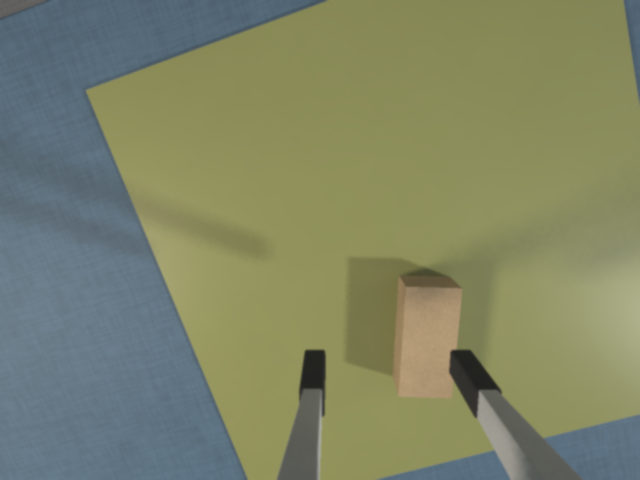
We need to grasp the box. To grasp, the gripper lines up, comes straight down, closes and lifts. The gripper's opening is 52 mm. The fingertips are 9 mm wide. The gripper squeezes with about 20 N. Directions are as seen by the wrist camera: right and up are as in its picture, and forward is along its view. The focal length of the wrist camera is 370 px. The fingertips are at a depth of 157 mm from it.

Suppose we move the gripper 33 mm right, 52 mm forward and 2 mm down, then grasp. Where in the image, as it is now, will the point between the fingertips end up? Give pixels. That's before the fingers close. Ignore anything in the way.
(430, 335)

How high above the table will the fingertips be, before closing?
11 mm

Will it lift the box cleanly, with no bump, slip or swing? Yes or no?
Yes

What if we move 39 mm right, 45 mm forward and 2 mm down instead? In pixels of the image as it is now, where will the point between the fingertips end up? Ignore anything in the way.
(443, 338)

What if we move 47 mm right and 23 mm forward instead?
(474, 345)
